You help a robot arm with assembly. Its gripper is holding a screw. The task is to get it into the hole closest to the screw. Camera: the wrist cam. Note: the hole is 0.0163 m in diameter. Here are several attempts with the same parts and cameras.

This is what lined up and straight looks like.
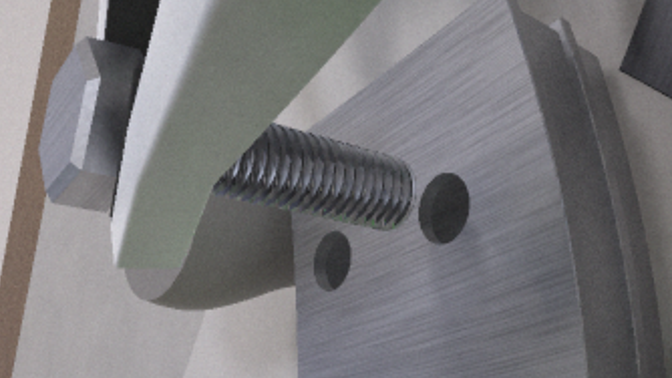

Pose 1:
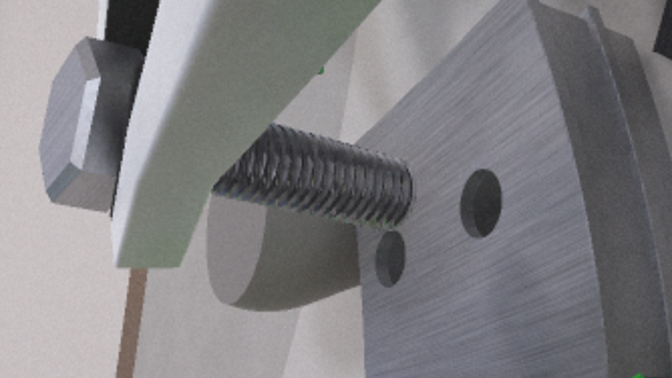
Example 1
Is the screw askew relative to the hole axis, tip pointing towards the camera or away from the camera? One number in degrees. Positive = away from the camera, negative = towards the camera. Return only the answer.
+10
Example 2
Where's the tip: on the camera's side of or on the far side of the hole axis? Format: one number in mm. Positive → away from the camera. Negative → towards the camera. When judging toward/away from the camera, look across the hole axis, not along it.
-4.2
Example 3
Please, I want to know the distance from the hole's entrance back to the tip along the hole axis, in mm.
28.4
